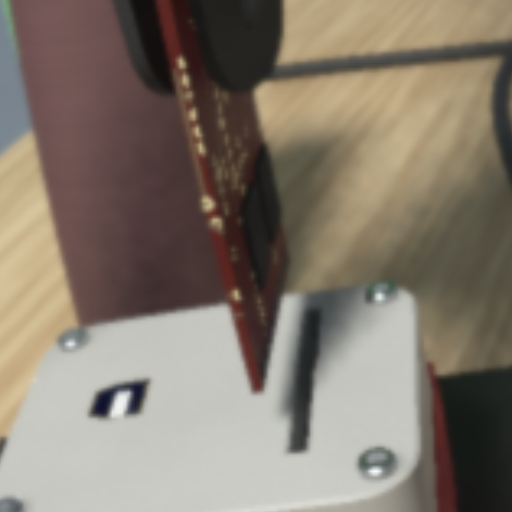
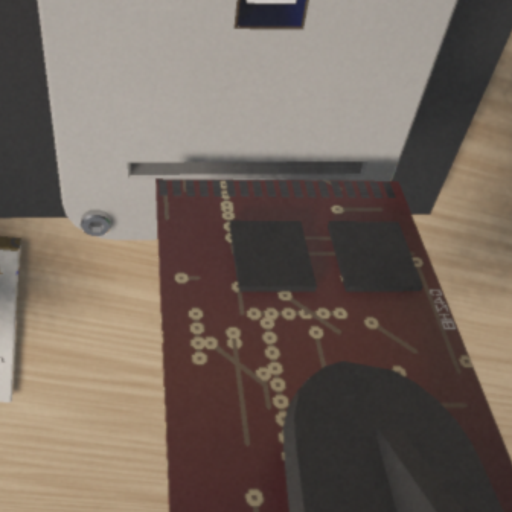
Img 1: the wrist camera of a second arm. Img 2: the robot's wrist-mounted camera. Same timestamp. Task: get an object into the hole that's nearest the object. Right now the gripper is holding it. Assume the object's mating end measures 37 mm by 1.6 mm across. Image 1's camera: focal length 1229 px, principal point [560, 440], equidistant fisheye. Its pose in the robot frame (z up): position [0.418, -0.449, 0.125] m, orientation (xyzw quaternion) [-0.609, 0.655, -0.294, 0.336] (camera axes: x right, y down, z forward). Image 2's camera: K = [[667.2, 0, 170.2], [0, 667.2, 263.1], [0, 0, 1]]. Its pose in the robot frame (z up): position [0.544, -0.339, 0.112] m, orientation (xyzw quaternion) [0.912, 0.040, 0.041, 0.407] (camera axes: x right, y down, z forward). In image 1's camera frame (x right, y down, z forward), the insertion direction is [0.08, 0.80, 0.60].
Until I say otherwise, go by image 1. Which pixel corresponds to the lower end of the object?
[272, 322]
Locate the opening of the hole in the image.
[305, 373]
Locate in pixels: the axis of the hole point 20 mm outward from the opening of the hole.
[278, 253]
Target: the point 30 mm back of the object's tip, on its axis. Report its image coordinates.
[229, 134]
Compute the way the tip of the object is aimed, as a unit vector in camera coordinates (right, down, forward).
[0.08, 0.80, 0.60]
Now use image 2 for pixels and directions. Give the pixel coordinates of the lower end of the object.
[277, 183]
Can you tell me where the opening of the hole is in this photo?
[247, 170]
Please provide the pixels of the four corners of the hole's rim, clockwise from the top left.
[130, 164], [364, 163], [360, 175], [130, 176]
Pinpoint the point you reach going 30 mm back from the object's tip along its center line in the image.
[313, 346]
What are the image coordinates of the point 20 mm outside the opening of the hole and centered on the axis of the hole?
[264, 261]
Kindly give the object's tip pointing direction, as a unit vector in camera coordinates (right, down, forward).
[-0.04, -0.75, 0.67]
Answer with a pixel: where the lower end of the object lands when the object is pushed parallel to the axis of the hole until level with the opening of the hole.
[270, 152]
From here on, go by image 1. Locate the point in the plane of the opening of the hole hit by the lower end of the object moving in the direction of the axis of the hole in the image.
[283, 364]
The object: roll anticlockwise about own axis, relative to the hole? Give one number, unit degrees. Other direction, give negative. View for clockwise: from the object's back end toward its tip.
-1
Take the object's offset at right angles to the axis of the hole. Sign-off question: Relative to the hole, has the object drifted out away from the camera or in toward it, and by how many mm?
Out away from the camera, 4 mm
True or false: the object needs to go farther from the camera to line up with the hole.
False
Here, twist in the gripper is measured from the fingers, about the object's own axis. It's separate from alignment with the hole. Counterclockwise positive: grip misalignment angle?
+17°
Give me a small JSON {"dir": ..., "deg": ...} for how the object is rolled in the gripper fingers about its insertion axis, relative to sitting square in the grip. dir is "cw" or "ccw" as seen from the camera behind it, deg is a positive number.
{"dir": "ccw", "deg": 17}
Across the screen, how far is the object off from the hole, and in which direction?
3 mm to the left
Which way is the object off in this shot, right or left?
It's off to the left.
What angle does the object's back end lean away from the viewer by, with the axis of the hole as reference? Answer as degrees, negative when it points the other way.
0
